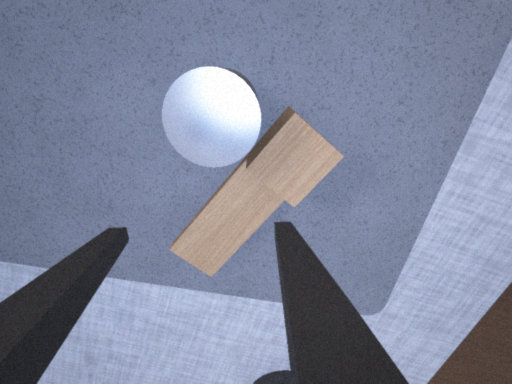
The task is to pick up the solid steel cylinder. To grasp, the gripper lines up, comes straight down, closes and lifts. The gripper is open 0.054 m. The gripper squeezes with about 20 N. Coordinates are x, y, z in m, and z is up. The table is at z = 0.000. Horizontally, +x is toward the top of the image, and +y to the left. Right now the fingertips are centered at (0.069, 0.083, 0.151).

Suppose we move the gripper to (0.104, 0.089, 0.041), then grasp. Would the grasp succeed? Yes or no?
No

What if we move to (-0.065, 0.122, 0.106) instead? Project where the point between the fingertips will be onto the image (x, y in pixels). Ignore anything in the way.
(168, 369)
